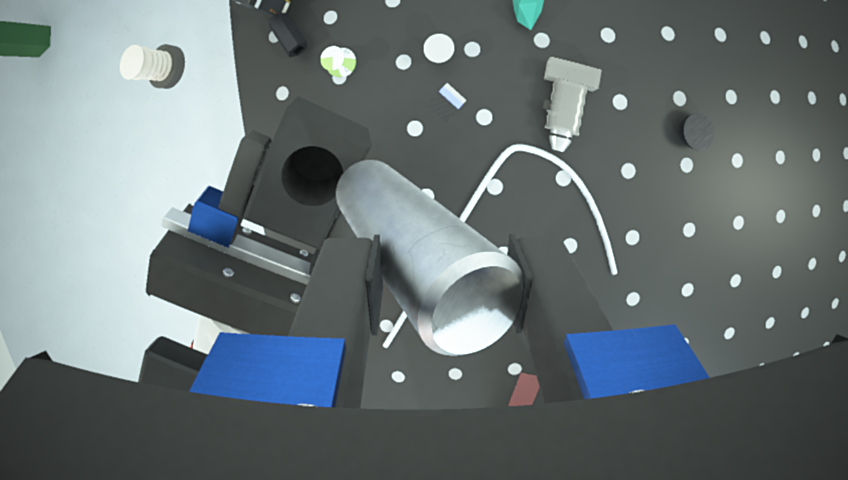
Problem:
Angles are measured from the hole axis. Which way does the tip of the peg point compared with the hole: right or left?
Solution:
Left

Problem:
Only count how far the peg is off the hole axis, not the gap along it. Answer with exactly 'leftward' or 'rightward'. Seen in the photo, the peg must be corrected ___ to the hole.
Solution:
leftward

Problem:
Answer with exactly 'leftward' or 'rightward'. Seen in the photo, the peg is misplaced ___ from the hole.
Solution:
rightward

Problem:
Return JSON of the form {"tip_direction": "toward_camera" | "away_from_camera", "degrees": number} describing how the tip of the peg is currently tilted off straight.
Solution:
{"tip_direction": "away_from_camera", "degrees": 4}

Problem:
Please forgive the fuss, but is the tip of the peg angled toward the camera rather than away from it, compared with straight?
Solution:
No

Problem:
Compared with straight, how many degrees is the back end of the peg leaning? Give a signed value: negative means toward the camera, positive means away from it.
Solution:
-4°
